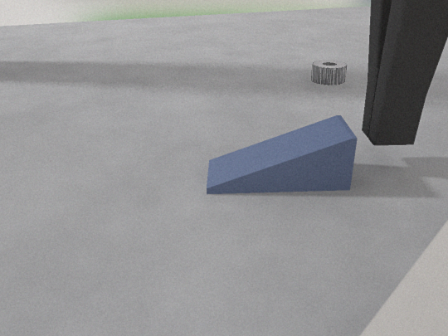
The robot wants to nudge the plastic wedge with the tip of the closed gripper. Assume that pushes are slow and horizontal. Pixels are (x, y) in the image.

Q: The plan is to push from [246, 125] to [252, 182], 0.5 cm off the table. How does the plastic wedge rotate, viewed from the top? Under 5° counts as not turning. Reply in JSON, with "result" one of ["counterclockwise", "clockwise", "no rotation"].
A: {"result": "counterclockwise"}
